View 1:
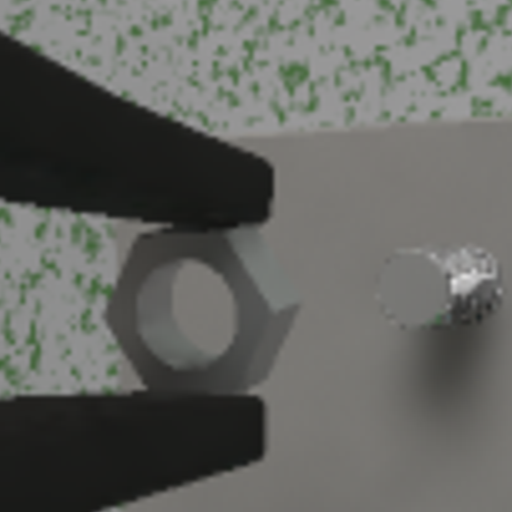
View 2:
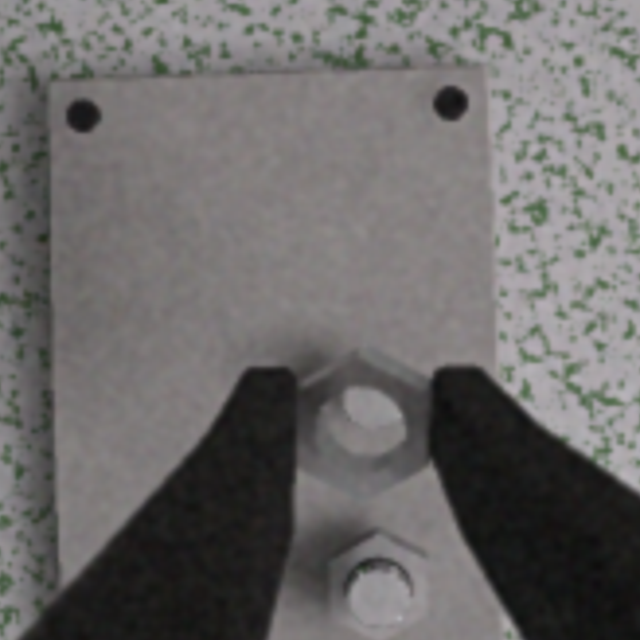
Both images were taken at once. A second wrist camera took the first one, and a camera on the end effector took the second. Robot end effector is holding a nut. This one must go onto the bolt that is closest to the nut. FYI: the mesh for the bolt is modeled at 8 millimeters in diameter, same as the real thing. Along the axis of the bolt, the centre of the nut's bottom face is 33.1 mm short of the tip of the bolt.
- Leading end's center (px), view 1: (219, 302)
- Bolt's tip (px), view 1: (412, 288)
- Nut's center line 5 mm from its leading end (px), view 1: (194, 311)
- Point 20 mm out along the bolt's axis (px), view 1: (310, 295)
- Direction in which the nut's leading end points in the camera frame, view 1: [0.42, -0.11, 0.90]
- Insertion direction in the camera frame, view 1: [0.55, -0.02, 0.83]
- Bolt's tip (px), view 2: (373, 399)
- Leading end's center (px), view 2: (368, 414)
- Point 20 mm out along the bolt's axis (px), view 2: (371, 414)
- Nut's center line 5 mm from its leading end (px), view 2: (362, 426)
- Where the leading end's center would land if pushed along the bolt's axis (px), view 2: (372, 389)
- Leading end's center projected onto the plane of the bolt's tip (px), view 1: (400, 289)
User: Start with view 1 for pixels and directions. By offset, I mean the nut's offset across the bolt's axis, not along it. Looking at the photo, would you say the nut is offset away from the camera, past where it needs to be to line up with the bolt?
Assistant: Yes
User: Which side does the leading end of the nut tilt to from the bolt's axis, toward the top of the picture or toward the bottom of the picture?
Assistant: Up
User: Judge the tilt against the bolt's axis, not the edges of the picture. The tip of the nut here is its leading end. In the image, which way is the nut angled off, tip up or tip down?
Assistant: Tip up
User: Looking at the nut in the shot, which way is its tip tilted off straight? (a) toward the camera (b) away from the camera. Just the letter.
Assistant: b
